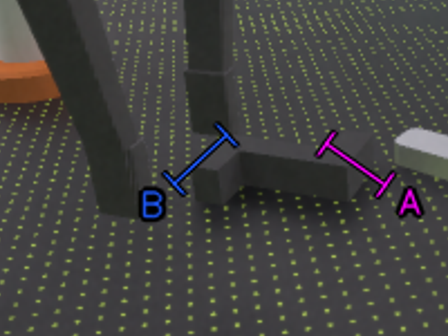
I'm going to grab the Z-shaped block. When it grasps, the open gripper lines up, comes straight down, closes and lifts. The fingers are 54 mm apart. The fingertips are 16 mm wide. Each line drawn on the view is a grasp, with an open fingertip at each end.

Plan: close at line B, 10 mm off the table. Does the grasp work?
No.
